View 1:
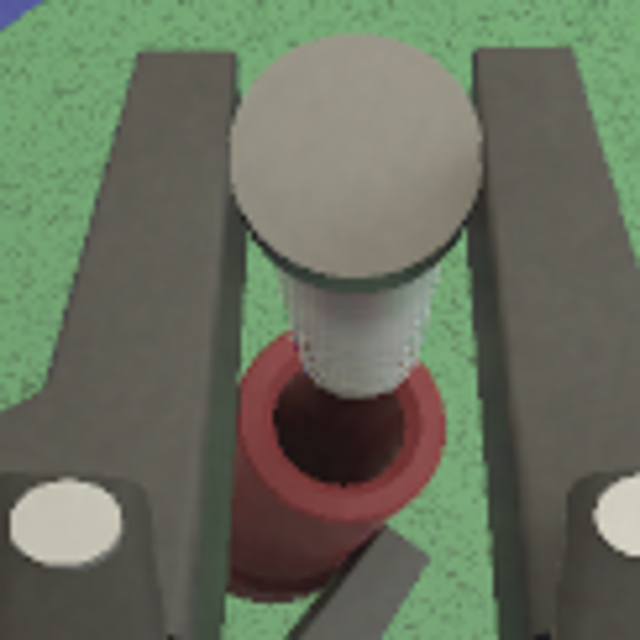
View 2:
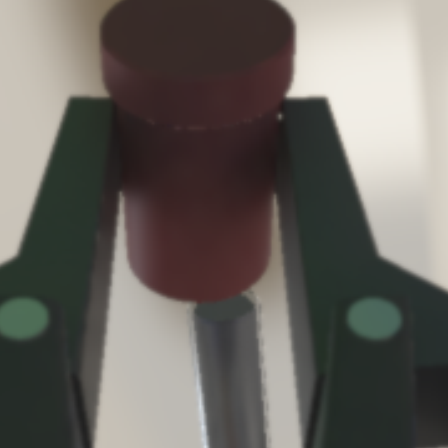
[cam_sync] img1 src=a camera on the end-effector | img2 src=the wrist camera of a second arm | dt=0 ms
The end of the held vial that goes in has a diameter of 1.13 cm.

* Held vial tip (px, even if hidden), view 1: [358, 335]
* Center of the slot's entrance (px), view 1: [342, 419]
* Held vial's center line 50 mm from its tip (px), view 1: [356, 215]
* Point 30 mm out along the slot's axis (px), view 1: [428, 319]
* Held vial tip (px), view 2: [223, 302]
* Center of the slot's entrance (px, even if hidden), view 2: [198, 252]
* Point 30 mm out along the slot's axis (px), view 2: [199, 379]
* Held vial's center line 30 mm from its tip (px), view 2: [237, 446]
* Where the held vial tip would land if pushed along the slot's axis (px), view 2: [224, 241]
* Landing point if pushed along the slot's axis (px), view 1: [325, 377]
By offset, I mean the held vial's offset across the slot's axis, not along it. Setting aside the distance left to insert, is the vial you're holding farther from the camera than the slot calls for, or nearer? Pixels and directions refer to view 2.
Farther
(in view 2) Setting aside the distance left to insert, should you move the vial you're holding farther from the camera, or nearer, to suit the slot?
Nearer
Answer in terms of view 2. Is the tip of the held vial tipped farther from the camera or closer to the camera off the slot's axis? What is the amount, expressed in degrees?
Farther, 16 deg
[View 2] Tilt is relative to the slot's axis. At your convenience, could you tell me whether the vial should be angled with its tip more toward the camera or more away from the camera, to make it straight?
Toward
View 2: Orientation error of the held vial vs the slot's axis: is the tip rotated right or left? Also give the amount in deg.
Left, 5 deg
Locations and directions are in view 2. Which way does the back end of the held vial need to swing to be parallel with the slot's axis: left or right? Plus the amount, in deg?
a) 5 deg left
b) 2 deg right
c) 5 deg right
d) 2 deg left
a
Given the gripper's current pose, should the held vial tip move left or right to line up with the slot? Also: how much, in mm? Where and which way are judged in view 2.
Left, 3.6 mm
